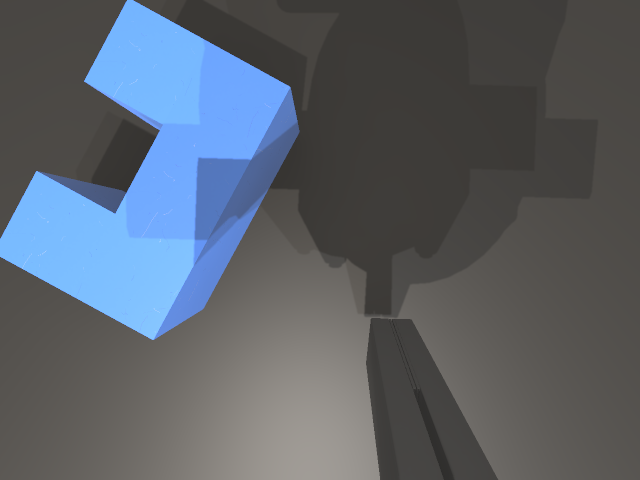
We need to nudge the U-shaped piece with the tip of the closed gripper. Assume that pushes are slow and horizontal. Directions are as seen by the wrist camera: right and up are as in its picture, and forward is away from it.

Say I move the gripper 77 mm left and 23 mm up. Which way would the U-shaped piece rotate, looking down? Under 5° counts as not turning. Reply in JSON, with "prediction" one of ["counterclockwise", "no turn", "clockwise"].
{"prediction": "clockwise"}

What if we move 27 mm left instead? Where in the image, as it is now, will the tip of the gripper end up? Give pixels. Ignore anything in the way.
(299, 342)

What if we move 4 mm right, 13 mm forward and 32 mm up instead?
(390, 237)

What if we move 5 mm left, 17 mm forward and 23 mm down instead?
(364, 390)
